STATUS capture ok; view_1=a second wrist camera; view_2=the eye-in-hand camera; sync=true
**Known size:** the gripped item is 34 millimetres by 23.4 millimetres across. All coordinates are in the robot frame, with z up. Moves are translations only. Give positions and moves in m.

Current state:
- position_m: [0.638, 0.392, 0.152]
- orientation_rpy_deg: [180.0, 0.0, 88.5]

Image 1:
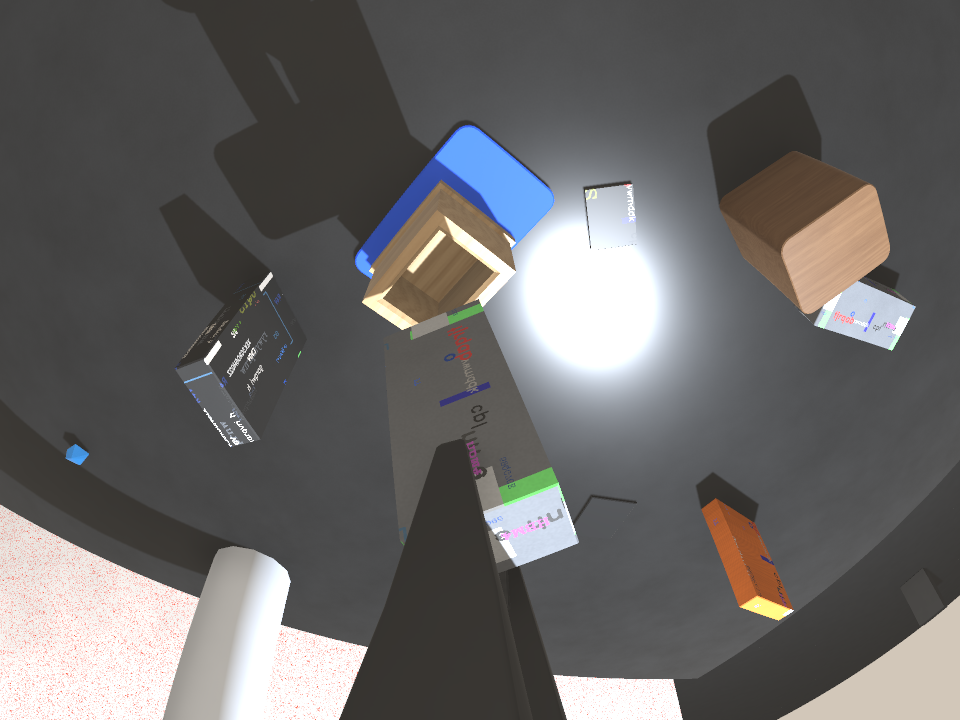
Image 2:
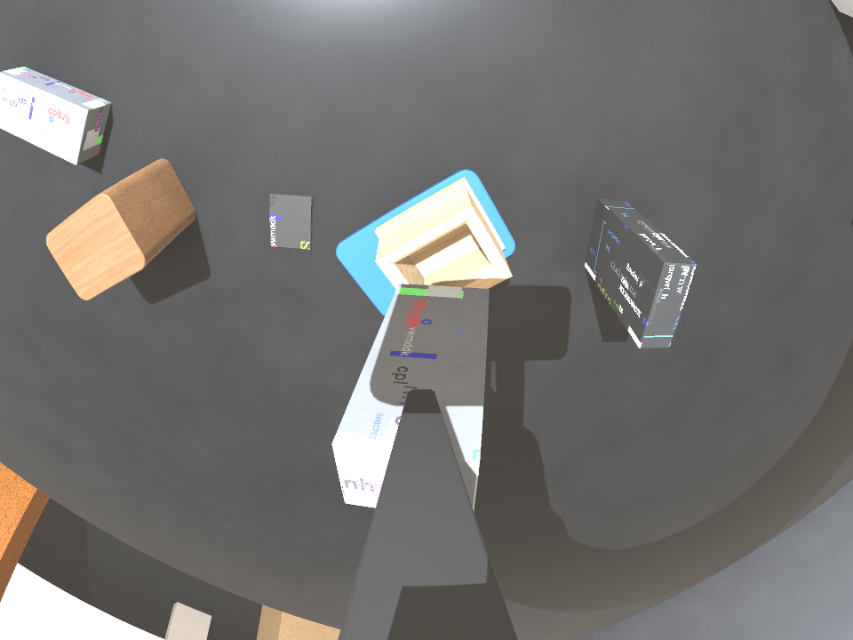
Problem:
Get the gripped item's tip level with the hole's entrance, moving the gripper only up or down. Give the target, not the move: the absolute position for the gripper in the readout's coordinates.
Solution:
[0.638, 0.392, 0.109]
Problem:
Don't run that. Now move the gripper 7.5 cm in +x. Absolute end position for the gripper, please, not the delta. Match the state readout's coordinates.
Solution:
[0.713, 0.392, 0.152]
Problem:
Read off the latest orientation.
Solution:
[180.0, 0.0, 88.5]
